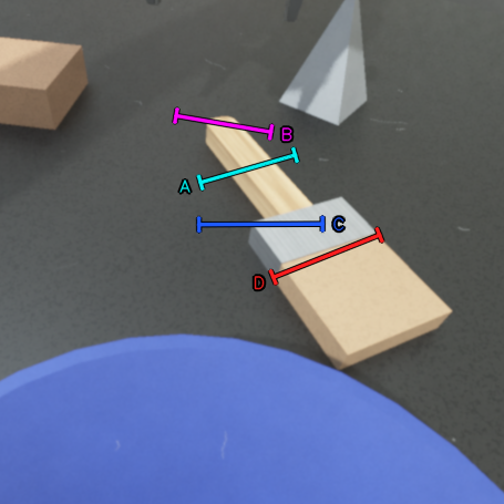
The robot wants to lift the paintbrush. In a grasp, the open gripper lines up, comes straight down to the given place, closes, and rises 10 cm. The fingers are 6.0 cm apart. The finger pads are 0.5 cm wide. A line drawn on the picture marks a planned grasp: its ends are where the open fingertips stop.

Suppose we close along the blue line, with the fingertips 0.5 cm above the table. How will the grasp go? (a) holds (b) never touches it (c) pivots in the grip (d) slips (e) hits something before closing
e
